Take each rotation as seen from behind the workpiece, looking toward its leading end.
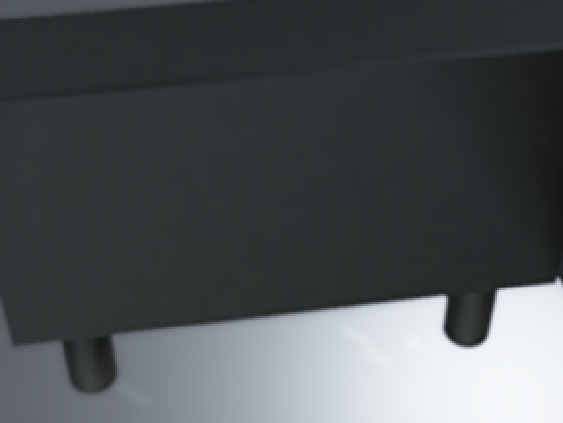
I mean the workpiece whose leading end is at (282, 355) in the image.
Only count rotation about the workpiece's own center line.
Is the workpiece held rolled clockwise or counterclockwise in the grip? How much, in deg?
8° counterclockwise
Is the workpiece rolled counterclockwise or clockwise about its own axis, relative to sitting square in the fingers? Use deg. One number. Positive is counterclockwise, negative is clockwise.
8
